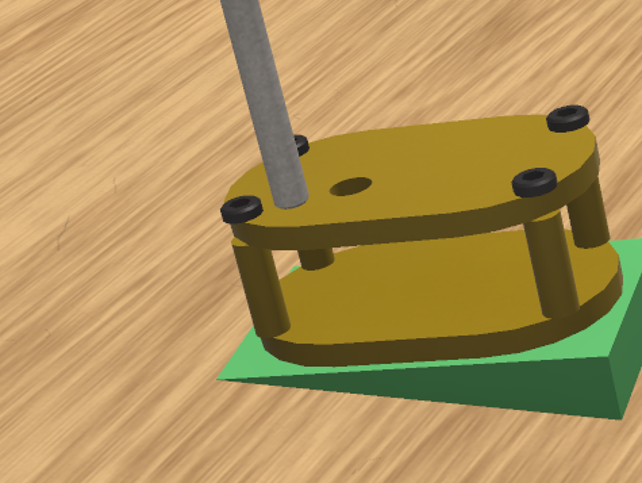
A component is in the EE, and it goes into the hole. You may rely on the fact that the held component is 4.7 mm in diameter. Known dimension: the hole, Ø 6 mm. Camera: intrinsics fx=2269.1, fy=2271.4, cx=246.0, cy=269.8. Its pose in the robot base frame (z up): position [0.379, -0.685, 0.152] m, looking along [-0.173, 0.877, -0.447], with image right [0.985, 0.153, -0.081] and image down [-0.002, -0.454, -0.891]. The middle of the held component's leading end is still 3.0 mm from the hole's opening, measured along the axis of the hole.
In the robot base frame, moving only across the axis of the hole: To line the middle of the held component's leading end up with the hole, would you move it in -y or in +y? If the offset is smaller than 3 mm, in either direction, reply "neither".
+y
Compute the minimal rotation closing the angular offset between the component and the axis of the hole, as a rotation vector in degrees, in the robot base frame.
[0, 0, 0]
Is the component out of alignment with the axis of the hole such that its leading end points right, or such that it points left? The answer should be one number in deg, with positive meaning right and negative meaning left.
0
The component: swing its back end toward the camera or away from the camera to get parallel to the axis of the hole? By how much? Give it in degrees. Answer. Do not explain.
0 degrees
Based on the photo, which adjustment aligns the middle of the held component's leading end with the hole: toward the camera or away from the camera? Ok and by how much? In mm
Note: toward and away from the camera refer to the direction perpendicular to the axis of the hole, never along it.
away, 8.2 mm
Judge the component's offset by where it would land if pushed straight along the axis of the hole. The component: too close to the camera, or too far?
Too close
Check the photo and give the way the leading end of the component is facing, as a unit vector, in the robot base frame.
[0.17, -0.03, -0.98]
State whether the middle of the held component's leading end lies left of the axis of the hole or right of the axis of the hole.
left
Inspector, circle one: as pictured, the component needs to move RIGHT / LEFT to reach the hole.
Right
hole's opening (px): [350, 186]
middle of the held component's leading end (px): [292, 203]
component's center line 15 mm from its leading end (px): [264, 97]
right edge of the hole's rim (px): [372, 181]
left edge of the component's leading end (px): [278, 206]
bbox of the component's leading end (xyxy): [278, 196, 306, 209]
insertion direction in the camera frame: [0.24, 0.89, 0.39]
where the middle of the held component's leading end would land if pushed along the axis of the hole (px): [297, 223]
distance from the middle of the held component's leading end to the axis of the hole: 11.5 mm
